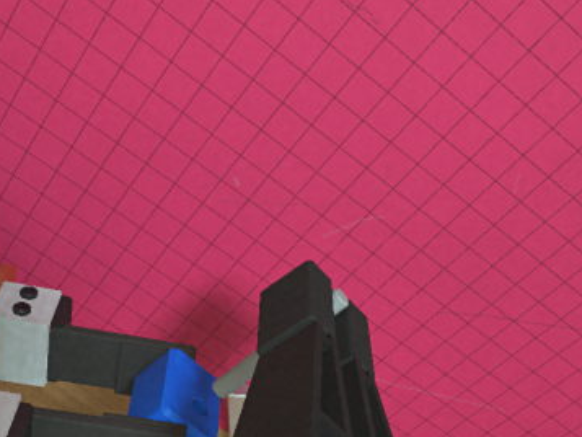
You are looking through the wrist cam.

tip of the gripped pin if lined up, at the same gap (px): [220, 391]
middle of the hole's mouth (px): [200, 406]
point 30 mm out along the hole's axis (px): [282, 346]
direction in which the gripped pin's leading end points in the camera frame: [-0.73, 0.57, 0.38]

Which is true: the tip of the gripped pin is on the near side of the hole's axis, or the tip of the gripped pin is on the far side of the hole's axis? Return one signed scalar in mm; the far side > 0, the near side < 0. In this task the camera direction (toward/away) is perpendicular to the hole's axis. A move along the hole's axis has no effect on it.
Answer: -1.0
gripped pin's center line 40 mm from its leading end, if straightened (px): [334, 305]
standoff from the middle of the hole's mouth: 8.0 mm
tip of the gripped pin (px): [218, 390]
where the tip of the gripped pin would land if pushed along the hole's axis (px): [197, 406]
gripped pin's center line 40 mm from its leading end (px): [334, 302]
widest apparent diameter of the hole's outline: 20 px
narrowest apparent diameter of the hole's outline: 11 px
